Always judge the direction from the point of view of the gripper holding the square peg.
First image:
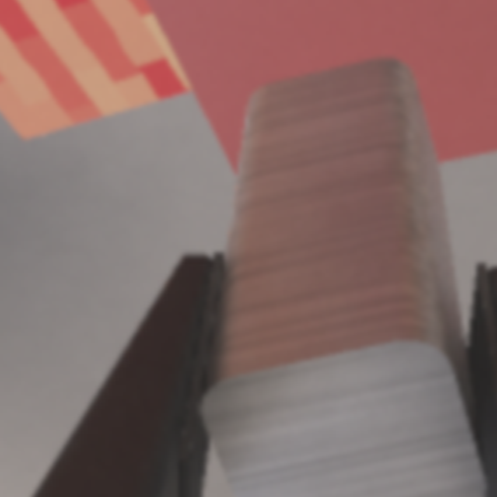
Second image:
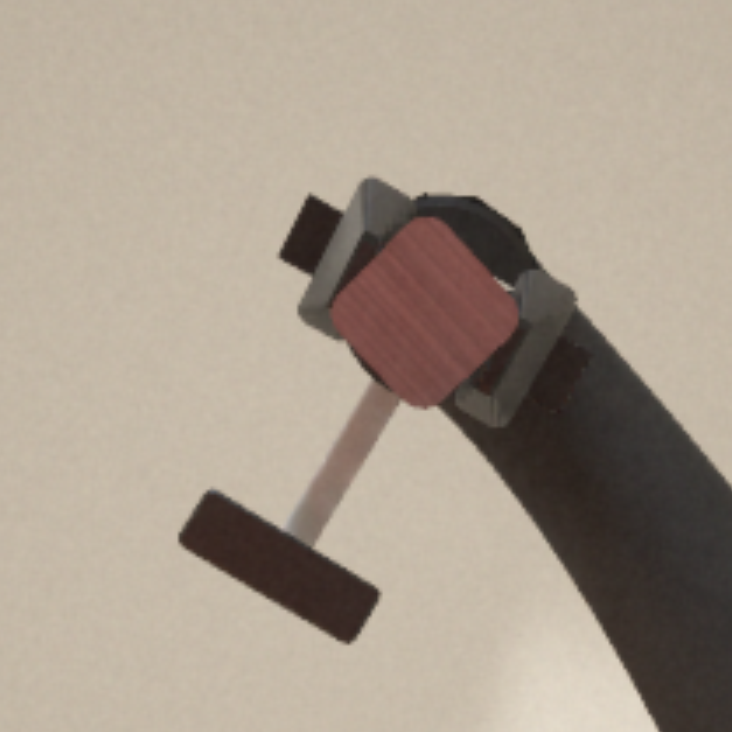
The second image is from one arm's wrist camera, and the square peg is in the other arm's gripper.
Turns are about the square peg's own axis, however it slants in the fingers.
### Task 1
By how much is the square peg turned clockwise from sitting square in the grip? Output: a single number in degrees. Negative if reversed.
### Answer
-18
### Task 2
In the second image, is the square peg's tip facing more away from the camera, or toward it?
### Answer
toward
